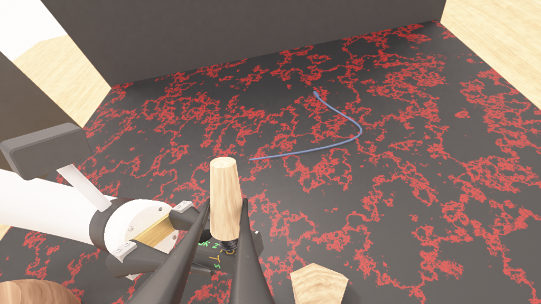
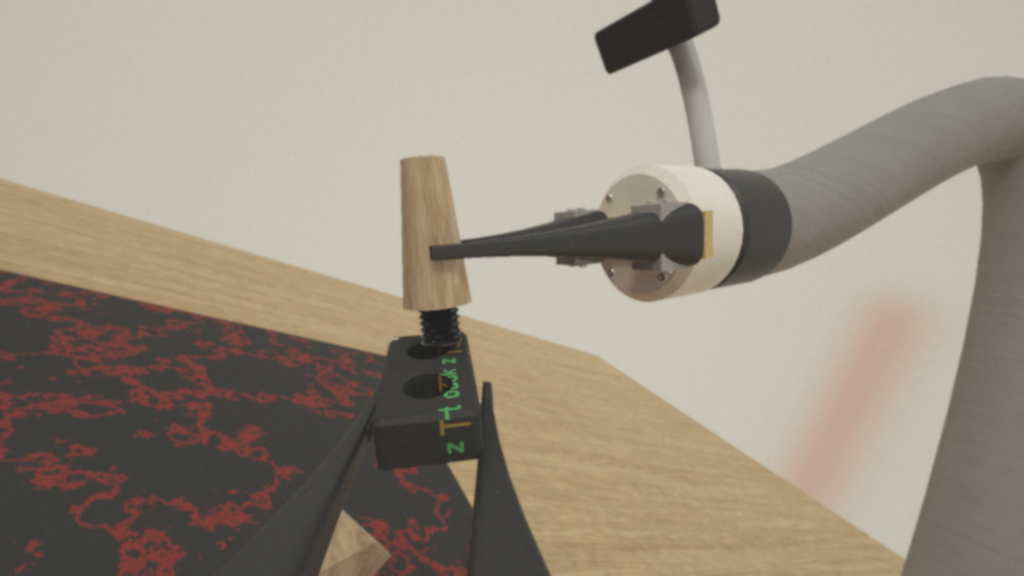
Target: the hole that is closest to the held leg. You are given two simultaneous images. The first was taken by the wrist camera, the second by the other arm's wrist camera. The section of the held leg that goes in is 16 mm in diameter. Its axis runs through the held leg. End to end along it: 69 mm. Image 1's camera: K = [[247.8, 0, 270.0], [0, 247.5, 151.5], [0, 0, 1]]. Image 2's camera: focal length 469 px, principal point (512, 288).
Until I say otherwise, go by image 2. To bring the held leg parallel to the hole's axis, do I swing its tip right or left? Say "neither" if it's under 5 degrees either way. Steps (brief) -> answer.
Tip at (441, 342)
50 mm back along its center line: (428, 212)
If it were straight, that would be at (432, 213)
The difference has a component of 4.0 px left
At about 2.78 px/mm, that's 4.0 / 2.78 = 1.4 mm
Its back end leans asin(1.4 / 50) = 2° that way, so its tip points right
=> neither
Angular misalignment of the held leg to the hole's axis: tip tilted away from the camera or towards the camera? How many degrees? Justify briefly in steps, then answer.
If it were straight, the held leg would be seen about 67° from end-on
It's seen about 76° from end-on
Its back end leans 76 - 67 = 9° away from the camera, so its tip points towards the camera
=> 9 degrees towards
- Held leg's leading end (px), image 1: (229, 243)
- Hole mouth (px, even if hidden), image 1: (233, 241)
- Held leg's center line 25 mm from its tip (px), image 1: (227, 217)
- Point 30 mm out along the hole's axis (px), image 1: (224, 209)
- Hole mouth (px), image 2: (428, 350)
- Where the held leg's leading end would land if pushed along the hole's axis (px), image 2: (442, 348)
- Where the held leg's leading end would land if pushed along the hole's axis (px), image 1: (230, 246)
